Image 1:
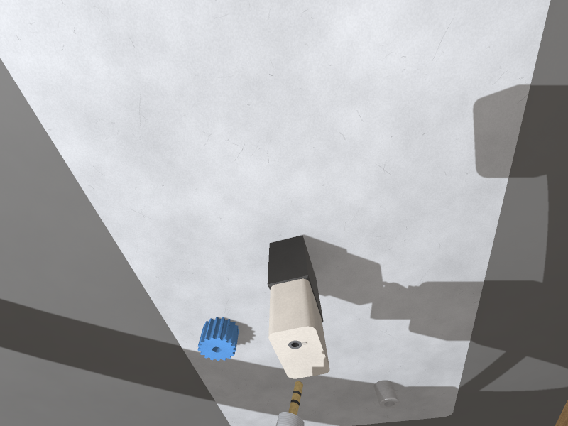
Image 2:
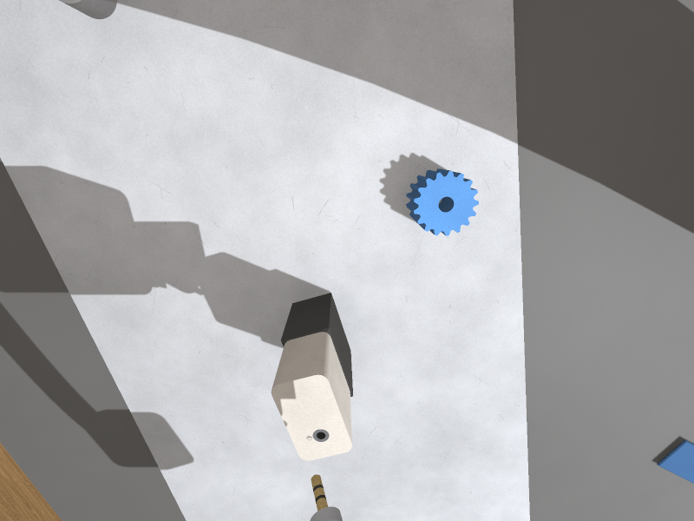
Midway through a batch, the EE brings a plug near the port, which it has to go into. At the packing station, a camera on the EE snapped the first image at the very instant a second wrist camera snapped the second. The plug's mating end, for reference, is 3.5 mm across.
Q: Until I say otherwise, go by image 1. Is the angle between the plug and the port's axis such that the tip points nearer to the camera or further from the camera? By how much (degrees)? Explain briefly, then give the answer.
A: If it were straight, the plug would be seen about 63° from end-on
It's seen about 62° from end-on
Its back end leans 63 - 62 = 1° nearer to the camera, so its tip points further from the camera
Final answer: 1° further
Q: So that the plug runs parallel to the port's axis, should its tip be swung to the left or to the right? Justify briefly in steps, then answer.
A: Tip at (299, 382)
10 mm back along its center line: (293, 408)
If it were straight, that would be at (301, 409)
The difference has a component of 7.3 px to the left
At about 2.56 px/mm, that's 7.3 / 2.56 = 2.9 mm
Its back end leans asin(2.9 / 10) = 17° that way, so its tip points to the right
Final answer: left
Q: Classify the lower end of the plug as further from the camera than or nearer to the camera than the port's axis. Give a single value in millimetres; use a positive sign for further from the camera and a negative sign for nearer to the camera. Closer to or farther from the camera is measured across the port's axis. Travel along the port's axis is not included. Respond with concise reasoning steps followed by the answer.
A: Image 1: tip at (299, 382), port at (295, 344)
Image 2: tip at (315, 477), port at (320, 435)
Let g be the gap along the axis, d the offset away from image 1's camera, and s the offset to the right in image 1
s ≈ 0.9 mm
In image 1 it looks 14.4 mm out along the axis: 0.83 g + 0.55 d = 14.4
In image 2 it looks 12.9 mm out along the axis: 0.73 g - 0.67 d + 0.1 s = 12.9
Solving: g = 17.4 mm, d = -0.1 mm
Final answer: -0.1
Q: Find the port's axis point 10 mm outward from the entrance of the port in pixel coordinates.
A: (296, 365)
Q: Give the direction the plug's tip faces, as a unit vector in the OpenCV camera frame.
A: [0.29, -0.46, 0.84]
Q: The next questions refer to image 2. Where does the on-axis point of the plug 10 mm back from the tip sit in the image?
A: (322, 505)
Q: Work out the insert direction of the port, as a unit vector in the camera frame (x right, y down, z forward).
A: [0.00, -0.31, 0.95]
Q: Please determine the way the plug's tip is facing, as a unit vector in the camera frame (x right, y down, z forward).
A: [-0.29, -0.32, 0.90]
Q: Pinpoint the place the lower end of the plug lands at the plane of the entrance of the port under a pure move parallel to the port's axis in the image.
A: (318, 435)
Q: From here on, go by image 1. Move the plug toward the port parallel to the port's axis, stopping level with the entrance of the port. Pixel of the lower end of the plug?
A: (297, 344)
